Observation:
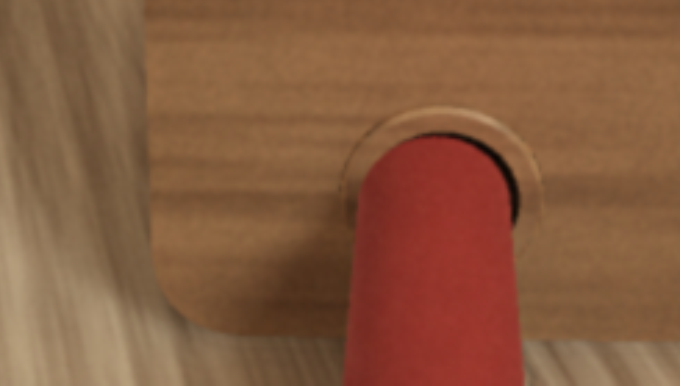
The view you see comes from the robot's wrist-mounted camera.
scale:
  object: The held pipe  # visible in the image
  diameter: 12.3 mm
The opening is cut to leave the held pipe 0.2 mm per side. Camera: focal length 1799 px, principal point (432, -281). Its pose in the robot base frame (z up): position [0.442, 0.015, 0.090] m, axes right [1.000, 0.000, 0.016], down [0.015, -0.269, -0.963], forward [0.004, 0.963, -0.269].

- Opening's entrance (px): (442, 201)
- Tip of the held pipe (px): (433, 207)
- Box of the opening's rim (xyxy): [364, 132, 519, 270]
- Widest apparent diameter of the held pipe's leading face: 152 px
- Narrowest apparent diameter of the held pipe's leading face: 138 px
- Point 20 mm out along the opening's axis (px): (443, 353)
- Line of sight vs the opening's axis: 31 degrees
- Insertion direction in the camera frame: [0.00, -0.27, 0.96]
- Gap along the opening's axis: 0.4 mm
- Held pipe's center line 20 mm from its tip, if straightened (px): (433, 359)
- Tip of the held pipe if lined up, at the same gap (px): (442, 204)
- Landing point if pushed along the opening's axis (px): (433, 204)
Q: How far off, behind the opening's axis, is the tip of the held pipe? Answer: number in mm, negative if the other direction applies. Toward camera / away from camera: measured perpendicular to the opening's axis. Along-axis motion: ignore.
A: +0.2
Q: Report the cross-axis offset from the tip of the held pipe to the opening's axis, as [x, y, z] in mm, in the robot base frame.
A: [0.7, 0.0, 0.2]
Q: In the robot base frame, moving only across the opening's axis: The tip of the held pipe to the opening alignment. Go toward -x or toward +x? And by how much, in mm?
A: +x, 0.7 mm
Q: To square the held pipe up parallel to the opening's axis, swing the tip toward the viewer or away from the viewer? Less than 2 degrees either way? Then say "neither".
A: Toward
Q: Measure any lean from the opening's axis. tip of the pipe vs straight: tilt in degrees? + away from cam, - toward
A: +3°
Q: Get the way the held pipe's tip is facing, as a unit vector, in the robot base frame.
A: [0.00, 1.00, -0.05]
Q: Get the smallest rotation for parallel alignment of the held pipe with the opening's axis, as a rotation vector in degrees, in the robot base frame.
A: [3, 0, 0]
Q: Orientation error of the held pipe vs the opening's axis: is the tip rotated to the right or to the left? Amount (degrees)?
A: 0 degrees
